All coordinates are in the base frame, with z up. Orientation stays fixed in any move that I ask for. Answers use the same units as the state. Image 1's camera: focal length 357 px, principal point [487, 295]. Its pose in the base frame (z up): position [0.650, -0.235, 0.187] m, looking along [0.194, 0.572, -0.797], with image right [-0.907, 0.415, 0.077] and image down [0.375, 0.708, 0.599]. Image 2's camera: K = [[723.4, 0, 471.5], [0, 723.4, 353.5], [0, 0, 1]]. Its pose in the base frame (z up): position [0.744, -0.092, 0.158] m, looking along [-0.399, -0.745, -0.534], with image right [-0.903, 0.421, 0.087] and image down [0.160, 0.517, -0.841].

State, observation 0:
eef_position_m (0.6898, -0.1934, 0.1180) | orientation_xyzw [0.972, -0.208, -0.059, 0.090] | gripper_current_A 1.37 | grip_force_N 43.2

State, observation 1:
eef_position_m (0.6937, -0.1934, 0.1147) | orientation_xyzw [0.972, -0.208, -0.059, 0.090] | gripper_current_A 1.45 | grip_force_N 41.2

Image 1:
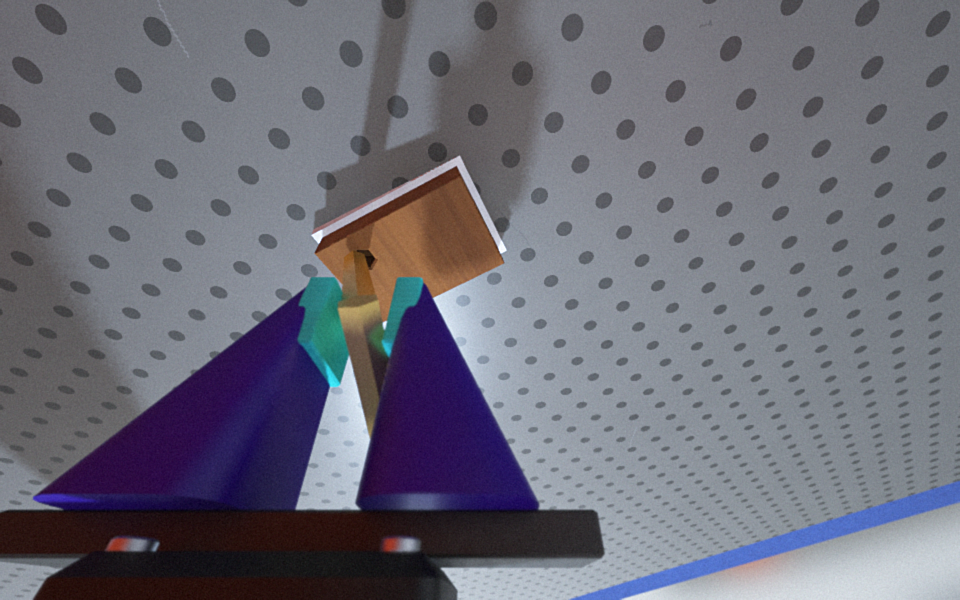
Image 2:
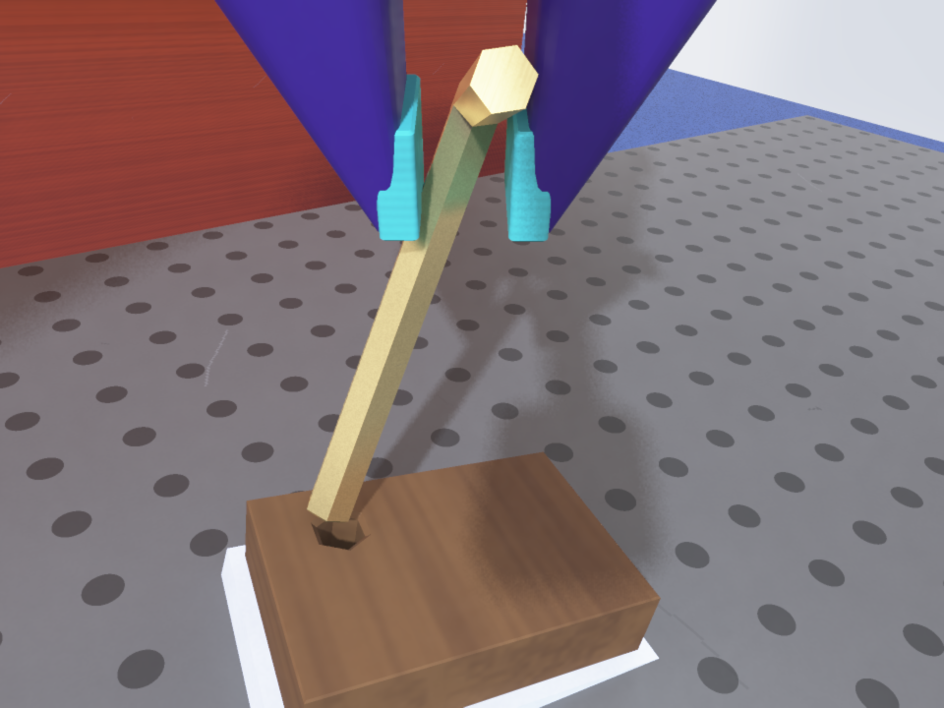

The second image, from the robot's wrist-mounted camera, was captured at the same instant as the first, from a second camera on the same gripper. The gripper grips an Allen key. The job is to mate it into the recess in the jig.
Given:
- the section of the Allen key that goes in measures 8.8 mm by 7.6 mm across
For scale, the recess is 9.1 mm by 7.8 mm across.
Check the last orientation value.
[0.972, -0.208, -0.059, 0.090]
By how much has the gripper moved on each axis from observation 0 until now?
(0.0039, 0.0000, -0.0033)
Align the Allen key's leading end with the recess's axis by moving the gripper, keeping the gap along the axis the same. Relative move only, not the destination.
(-0.0021, 0.0021, -0.0002)
